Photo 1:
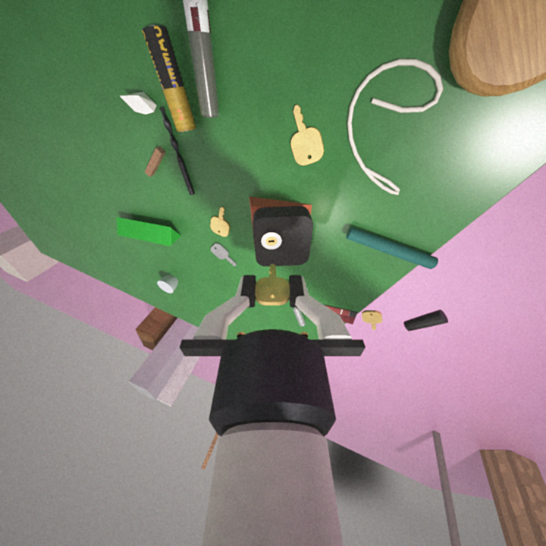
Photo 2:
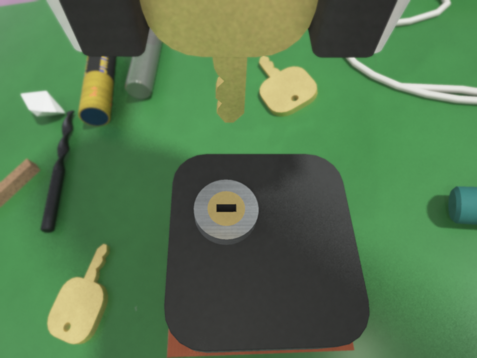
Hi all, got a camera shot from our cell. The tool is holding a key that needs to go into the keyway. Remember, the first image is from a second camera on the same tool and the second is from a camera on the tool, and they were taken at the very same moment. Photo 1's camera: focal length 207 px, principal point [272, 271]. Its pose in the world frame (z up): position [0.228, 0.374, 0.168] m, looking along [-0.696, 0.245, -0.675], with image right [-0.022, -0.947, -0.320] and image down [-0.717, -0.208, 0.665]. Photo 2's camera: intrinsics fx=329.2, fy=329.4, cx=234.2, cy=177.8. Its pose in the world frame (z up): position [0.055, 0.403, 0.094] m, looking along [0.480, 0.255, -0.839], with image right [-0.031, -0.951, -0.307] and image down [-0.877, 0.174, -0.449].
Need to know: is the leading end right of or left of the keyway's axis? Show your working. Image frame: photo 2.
Leading end at [229, 117], keyway at [226, 208]
Gap along the axis ≈ 41.5 mm
Pushed straight in, it lands at [224, 197]
Its miss has a component of 2.3 px left
Scale that way ≈ 3.0 px/mm
Offset = 2.3 / 3.0 = 0.8 mm
Answer: left
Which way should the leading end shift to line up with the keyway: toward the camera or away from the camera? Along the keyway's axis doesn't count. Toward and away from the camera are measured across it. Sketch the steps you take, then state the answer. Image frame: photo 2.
Photo 2: leading end at [229, 117], keyway at [226, 208]
Photo 1: leading end at [272, 264], keyway at [271, 241]
Let g be the gap along the axis, d the offset away from photo 2's camera, and s the offset to the right in photo 2
s ≈ -0.8 mm
In photo 2 it looks 20.2 mm out along the axis: 0.4 g + 0.92 d + 0.01 s = 20.2
In photo 1 it looks 21.0 mm out along the axis: 0.58 g - 0.81 d + 0.08 s = 21.0
Solving: g = 41.7 mm, d = 3.8 mm
Answer: toward
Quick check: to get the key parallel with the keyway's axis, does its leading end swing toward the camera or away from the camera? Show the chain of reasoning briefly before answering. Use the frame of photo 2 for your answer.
Leading end at [229, 117]
20 mm back along its center line: [229, 40]
If it were straight, that would be at [233, 43]
The difference has a component of 2.9 px away from the camera
At about 3.91 px/mm, that's 2.9 / 3.91 = 0.7 mm
Its tail end leans asin(0.7 / 20) = 2° that way, so its leading end points toward the camera
Answer: away
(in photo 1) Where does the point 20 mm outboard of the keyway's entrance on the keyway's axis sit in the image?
[272, 253]
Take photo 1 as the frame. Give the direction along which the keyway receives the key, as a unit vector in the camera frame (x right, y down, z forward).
[-0.04, -0.70, 0.72]
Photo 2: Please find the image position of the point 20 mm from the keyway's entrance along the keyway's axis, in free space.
[228, 179]
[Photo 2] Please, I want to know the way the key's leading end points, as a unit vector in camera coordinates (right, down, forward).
[-0.01, 0.52, 0.86]
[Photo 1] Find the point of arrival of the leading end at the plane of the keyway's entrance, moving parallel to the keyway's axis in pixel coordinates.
[270, 238]
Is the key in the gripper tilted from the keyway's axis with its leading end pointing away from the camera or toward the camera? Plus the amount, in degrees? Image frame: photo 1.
away, 2 degrees
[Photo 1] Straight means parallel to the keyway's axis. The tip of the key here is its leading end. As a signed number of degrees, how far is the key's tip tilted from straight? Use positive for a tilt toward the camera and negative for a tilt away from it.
-2°
